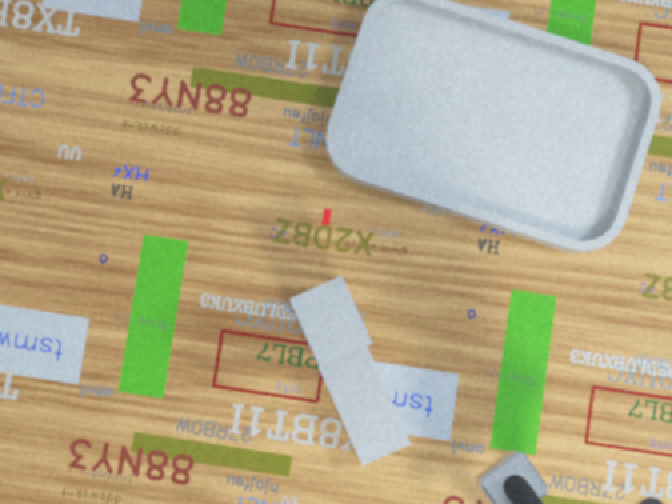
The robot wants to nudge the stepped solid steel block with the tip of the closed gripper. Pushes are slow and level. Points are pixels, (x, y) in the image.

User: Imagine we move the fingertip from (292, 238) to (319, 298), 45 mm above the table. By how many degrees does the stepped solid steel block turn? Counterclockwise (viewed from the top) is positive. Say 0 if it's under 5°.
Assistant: 0
